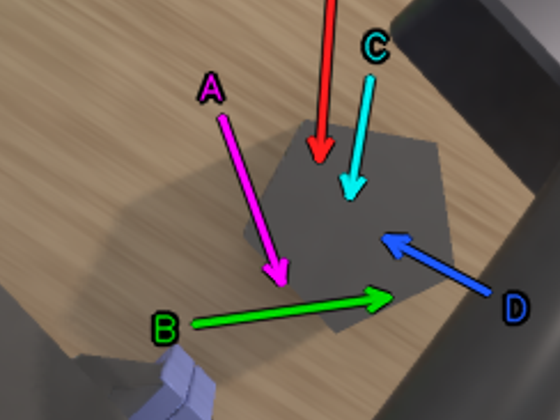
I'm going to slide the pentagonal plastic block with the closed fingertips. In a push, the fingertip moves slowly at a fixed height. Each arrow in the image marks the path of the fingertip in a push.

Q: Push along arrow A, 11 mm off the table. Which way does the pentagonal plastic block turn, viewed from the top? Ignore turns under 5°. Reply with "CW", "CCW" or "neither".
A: CCW
